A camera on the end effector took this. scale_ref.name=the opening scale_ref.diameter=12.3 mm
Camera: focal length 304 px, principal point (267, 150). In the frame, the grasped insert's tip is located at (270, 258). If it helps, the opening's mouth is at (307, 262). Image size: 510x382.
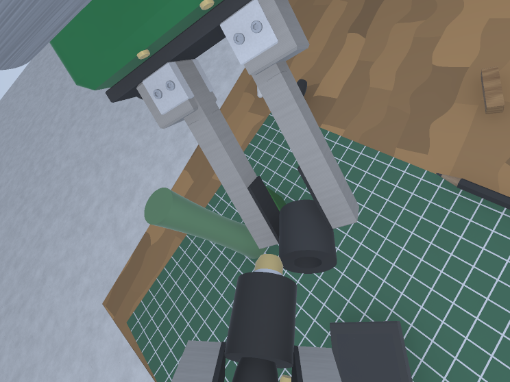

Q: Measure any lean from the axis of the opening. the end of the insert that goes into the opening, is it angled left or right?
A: right

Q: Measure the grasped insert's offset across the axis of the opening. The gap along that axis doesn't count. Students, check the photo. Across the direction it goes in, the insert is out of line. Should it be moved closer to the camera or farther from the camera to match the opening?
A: Farther
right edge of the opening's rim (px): (322, 262)
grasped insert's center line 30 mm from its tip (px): (260, 344)
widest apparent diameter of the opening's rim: 29 px
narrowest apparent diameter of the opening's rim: 12 px
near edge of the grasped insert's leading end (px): (269, 253)
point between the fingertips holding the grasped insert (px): (258, 361)
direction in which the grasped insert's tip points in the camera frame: [0.12, -0.73, 0.67]
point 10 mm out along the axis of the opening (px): (308, 286)
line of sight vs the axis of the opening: 67 degrees
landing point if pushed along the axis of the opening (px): (270, 252)
